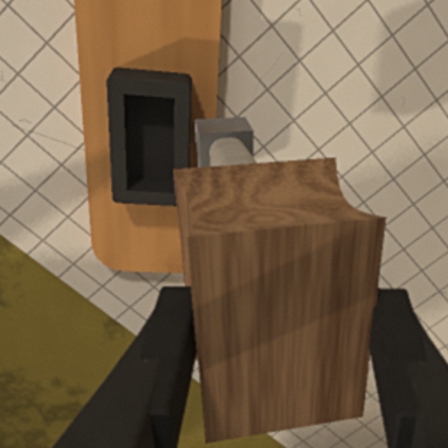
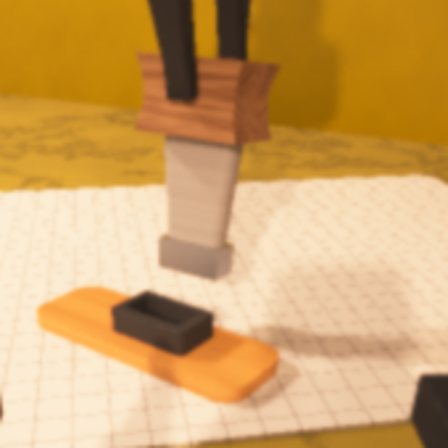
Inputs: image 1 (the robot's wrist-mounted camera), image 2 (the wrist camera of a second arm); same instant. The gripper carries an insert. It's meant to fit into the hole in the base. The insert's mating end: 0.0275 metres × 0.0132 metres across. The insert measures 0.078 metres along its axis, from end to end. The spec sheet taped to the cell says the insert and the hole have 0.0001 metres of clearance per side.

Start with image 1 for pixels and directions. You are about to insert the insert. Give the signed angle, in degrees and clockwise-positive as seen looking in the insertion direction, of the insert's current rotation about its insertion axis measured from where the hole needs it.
-6°
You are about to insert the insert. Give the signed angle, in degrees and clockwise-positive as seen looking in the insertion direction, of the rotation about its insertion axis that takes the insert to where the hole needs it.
+6°
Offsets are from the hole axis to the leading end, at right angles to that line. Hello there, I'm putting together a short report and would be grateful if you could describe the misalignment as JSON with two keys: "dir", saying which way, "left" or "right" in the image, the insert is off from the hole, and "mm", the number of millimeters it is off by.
{"dir": "right", "mm": 20.1}
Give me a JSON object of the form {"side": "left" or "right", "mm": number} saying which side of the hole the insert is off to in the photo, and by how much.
{"side": "right", "mm": 20.1}
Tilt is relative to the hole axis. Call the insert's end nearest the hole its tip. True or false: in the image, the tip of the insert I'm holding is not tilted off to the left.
False
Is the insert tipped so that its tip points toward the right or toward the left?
Its tip points toward the left.
